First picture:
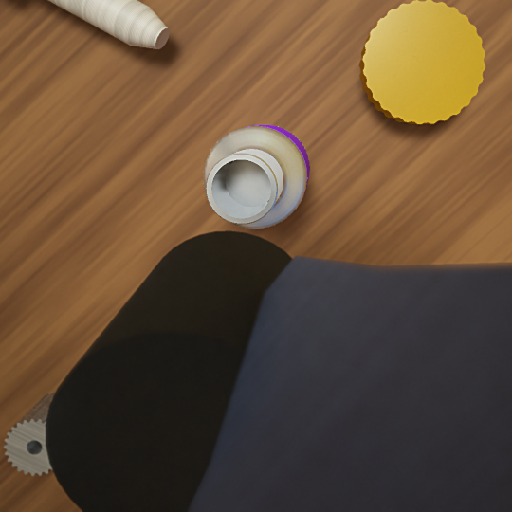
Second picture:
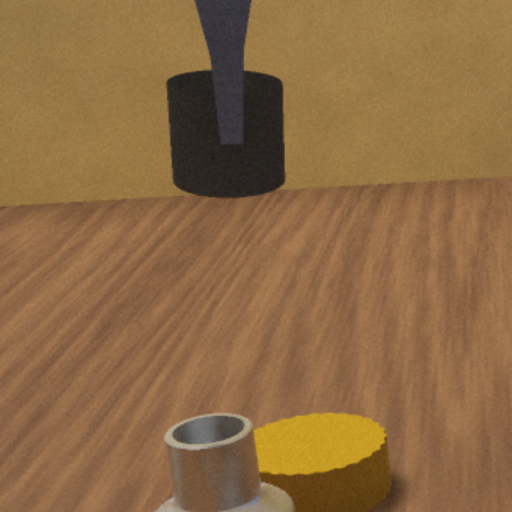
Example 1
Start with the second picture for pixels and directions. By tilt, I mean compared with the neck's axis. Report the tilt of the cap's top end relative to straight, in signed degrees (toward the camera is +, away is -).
+7°
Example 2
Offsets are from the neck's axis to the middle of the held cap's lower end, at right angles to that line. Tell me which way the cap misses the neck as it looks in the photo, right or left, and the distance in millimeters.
Right, 14.4 millimeters
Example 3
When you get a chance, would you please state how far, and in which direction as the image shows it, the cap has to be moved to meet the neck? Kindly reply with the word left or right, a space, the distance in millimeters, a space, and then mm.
left 14.4 mm
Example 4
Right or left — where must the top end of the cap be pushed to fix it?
It must be pushed to the left.
